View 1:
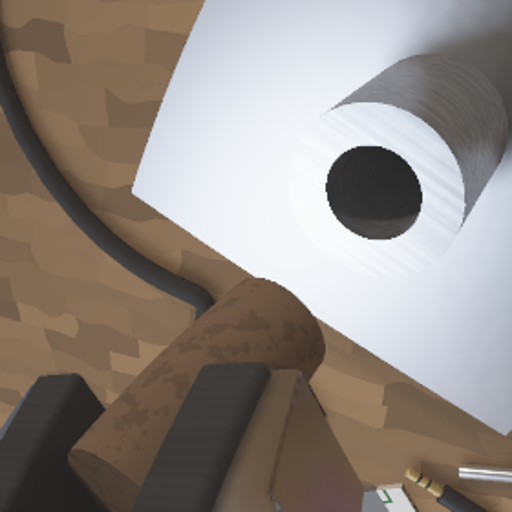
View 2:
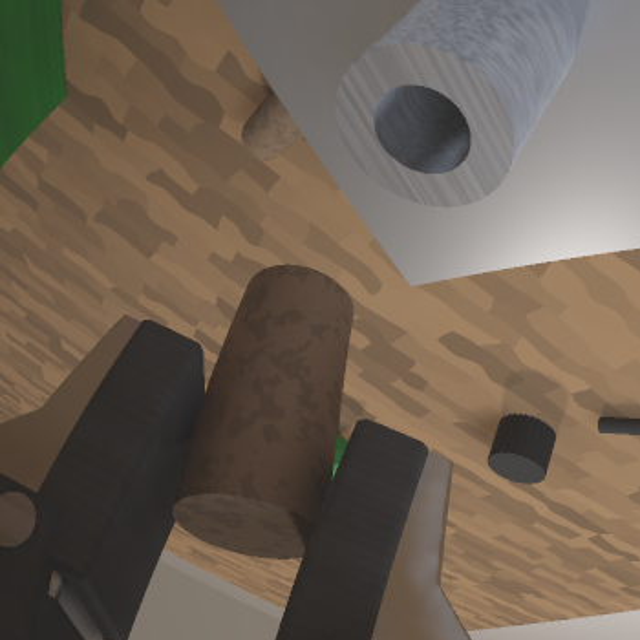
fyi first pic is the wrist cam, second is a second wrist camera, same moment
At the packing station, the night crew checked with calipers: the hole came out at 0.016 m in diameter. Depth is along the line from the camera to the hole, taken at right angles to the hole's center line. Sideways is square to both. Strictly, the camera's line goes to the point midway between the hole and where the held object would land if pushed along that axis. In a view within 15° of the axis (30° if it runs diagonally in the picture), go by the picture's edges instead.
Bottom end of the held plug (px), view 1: (277, 326)
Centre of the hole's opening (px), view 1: (372, 194)
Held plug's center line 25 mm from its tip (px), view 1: (142, 491)
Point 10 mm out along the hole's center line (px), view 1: (347, 223)
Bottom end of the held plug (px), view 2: (299, 304)
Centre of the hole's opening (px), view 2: (421, 131)
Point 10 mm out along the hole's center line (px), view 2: (391, 173)
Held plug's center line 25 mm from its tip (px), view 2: (252, 508)
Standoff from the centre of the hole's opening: 34.7 mm
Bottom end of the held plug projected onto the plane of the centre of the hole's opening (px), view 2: (416, 126)
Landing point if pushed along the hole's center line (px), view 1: (378, 196)
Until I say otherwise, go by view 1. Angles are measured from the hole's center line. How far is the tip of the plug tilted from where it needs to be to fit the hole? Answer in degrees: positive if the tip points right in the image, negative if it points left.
+5°
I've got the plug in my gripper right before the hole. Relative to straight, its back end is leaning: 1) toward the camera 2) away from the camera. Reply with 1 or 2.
2
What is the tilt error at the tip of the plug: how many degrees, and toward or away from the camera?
12° toward the camera
